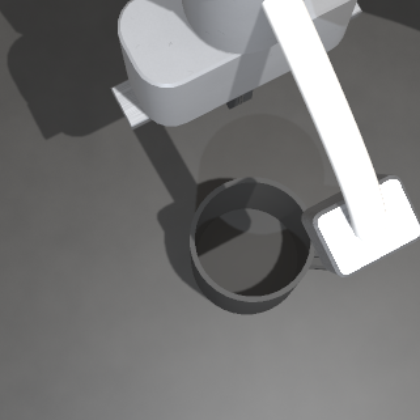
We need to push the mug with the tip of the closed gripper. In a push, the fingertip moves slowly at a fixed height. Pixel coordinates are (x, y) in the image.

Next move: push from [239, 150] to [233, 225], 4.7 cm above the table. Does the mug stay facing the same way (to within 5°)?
No.
